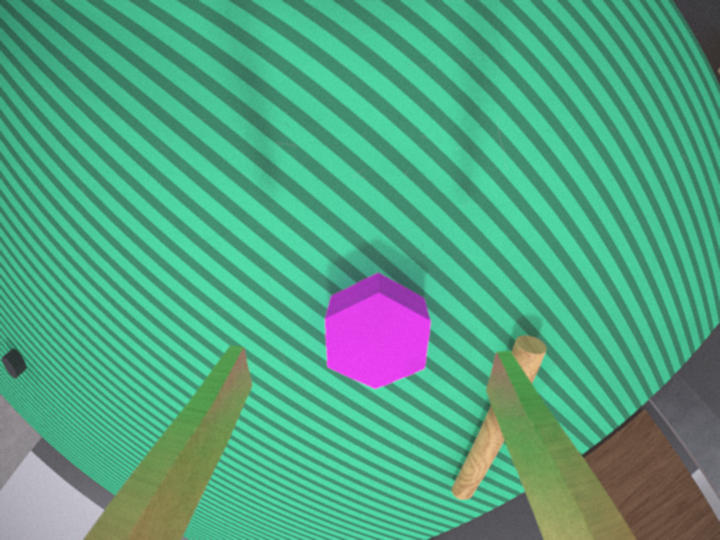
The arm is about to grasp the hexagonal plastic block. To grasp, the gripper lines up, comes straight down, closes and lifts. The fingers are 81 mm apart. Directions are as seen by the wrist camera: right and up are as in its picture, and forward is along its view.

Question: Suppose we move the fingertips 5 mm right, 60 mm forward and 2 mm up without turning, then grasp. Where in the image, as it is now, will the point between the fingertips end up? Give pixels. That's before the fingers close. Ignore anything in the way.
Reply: (376, 333)

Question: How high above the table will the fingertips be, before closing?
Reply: 12 mm

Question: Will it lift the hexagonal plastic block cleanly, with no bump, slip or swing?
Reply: Yes.

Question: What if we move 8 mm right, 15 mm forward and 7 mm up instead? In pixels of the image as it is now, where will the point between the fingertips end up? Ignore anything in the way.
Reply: (391, 343)

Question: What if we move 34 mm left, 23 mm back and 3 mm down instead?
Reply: (243, 407)

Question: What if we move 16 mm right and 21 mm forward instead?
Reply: (408, 357)

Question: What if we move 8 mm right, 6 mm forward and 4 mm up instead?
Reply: (392, 355)

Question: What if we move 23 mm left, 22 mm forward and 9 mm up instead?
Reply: (308, 333)

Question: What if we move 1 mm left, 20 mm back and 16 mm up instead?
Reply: (369, 337)

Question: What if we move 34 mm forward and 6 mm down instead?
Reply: (367, 363)

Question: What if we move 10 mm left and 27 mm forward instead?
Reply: (342, 353)
